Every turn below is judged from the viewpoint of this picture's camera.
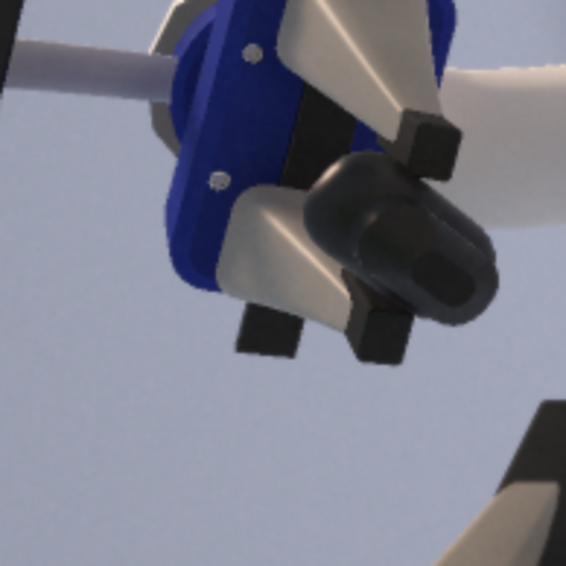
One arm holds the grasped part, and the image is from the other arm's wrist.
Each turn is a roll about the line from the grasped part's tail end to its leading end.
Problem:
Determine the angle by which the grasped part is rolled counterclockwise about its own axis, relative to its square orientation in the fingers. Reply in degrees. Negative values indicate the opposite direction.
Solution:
-28
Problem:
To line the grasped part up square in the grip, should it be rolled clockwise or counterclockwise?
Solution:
counterclockwise
